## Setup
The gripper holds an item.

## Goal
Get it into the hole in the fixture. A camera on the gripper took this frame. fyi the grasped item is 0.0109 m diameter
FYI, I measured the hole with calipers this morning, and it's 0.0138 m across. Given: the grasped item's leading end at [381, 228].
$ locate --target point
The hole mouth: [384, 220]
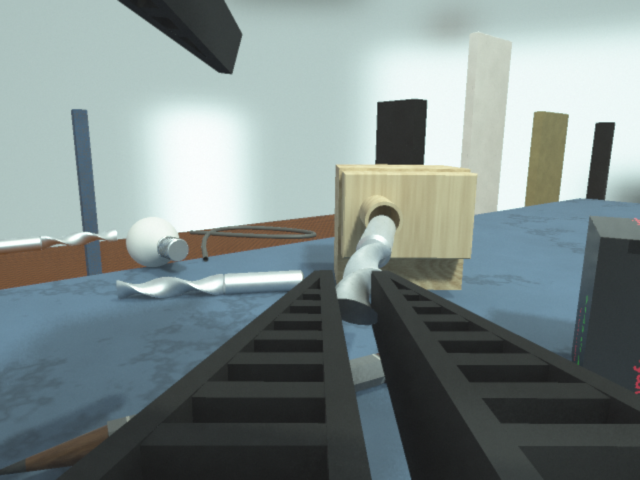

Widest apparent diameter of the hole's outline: 32 px
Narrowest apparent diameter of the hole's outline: 30 px
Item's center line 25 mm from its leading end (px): [377, 241]
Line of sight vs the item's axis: 11°
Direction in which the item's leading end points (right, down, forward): [0.19, -0.20, 0.96]
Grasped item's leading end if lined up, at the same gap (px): [391, 228]
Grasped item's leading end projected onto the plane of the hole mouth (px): [375, 220]
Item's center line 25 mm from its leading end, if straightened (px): [392, 241]

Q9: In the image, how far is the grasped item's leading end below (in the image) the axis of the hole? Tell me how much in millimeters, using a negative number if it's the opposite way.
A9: 0

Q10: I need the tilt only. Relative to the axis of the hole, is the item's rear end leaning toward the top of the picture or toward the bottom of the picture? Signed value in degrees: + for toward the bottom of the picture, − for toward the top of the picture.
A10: 0

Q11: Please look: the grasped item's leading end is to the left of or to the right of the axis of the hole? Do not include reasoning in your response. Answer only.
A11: Left
